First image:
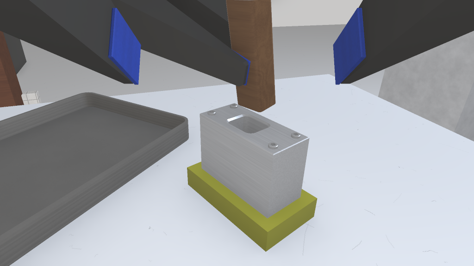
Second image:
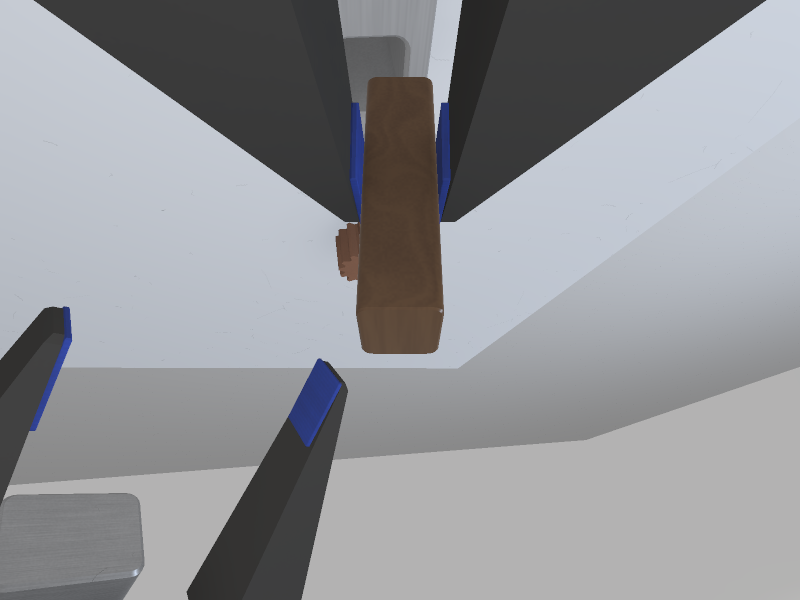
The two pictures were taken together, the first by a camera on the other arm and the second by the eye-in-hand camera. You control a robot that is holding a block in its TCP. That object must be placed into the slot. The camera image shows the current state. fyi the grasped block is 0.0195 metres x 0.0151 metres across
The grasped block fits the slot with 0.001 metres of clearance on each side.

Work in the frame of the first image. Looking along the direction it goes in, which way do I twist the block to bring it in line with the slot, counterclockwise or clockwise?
Twist it 3° clockwise.
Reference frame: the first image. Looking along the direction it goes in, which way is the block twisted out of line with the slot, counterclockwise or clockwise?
It's twisted 3° counterclockwise out of line.
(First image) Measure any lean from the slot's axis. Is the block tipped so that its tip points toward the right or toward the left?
Its tip points toward the right.
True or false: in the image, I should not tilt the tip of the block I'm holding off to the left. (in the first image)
False
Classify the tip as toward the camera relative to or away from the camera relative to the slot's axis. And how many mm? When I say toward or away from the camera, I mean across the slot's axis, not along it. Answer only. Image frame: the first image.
3.9 mm away
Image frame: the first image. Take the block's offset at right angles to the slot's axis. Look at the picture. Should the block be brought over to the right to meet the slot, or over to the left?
left
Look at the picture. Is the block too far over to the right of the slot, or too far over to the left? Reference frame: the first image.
right
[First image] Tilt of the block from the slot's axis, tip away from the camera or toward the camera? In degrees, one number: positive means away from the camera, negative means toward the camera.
5
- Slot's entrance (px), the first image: [248, 123]
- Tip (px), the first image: [256, 103]
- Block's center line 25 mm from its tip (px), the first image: [253, 63]
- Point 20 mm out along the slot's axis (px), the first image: [249, 91]
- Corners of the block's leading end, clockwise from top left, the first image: [236, 104], [253, 95], [277, 103], [260, 113]
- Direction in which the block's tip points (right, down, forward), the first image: [0.11, 0.84, 0.53]
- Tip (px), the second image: [400, 111]
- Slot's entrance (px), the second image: [370, 80]
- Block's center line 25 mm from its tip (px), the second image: [400, 190]
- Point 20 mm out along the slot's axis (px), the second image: [380, 138]
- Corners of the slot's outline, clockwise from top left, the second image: [333, 41], [407, 38], [401, 112], [338, 115]
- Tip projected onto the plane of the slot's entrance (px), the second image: [393, 80]
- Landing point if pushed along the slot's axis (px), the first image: [255, 120]
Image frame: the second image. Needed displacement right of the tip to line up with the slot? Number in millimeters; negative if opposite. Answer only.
-5.7
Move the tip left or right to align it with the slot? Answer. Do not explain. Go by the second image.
Left
